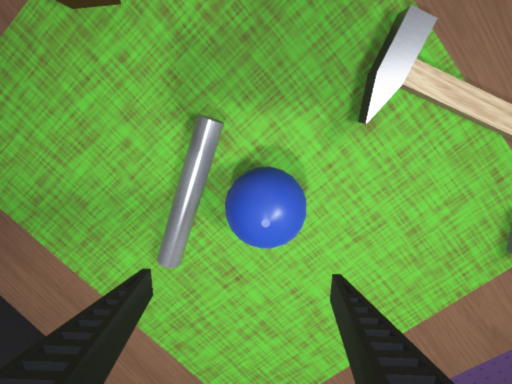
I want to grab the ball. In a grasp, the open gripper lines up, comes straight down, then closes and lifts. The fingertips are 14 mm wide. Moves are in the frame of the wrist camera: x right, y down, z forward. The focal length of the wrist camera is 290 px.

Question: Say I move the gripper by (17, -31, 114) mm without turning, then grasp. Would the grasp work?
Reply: Yes.

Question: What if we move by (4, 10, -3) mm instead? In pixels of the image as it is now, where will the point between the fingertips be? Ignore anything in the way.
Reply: (249, 309)

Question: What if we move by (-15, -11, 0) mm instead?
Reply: (209, 261)
